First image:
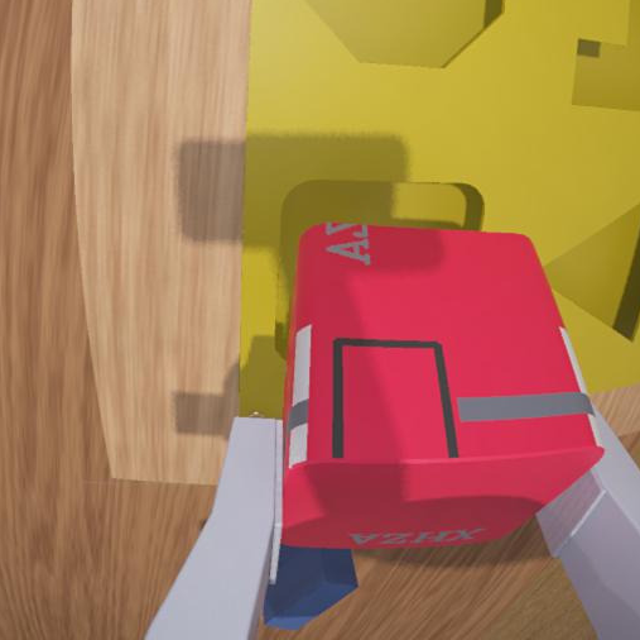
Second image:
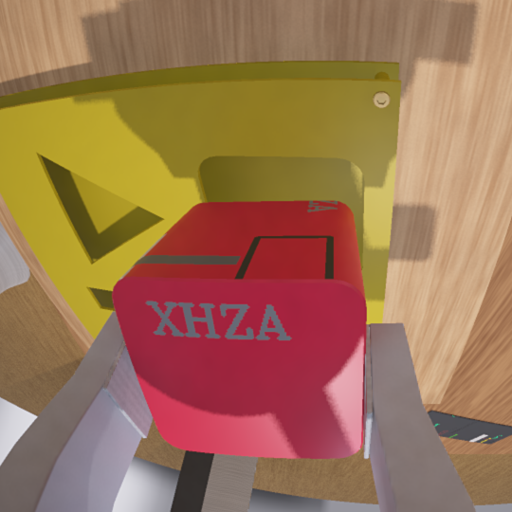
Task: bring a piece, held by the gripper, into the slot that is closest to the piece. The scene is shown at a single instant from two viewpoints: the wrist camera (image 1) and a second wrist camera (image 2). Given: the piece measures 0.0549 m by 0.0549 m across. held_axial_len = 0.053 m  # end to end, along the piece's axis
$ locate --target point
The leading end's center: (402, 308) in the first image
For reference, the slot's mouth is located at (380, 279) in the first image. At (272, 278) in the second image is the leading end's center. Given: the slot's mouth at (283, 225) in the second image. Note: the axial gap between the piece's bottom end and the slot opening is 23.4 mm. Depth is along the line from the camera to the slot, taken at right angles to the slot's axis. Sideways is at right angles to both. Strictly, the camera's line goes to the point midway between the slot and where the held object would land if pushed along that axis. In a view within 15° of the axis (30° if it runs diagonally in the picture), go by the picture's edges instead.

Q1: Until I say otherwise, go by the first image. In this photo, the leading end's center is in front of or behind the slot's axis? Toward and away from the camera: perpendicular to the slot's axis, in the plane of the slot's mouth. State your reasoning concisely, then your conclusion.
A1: The first image: leading end at (402, 308), slot at (380, 279)
The second image: leading end at (272, 278), slot at (283, 225)
Let g be the gap along the axis, d the offset away from the first image's camera, and s the offset to the right in the first image
s ≈ 1.6 mm
In the first image it looks 9.1 mm out along the axis: 0.51 g + 0.86 d - 0.01 s = 9.1
In the second image it looks 18.5 mm out along the axis: 0.68 g - 0.46 d + 0.57 s = 18.5
Solving: g = 23.6 mm, d = -3.4 mm
Answer: in front

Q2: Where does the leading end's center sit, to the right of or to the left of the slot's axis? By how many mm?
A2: right, 1.6 mm

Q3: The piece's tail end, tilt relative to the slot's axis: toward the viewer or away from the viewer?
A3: away

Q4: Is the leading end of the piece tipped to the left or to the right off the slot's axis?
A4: right

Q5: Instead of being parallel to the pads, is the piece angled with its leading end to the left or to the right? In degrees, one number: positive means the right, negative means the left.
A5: 2

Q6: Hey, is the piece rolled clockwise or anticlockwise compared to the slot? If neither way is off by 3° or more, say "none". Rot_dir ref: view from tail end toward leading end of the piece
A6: none

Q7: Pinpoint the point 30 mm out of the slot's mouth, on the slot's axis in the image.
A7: (409, 335)

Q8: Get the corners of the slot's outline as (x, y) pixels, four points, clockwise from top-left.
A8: (283, 178), (489, 183), (455, 357), (272, 365)

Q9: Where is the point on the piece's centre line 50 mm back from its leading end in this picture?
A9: (422, 501)

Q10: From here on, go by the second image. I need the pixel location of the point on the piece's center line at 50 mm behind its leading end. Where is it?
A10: (245, 377)

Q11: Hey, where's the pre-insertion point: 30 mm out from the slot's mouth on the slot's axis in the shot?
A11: (265, 286)

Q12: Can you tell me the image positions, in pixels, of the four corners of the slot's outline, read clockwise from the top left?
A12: (193, 156), (365, 159), (362, 282), (226, 273)

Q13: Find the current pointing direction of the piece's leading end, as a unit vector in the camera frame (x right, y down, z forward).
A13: [-0.04, -0.34, 0.94]

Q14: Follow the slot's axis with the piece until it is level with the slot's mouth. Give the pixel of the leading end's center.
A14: (285, 232)

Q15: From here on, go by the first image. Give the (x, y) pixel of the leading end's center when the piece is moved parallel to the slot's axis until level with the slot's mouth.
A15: (380, 268)
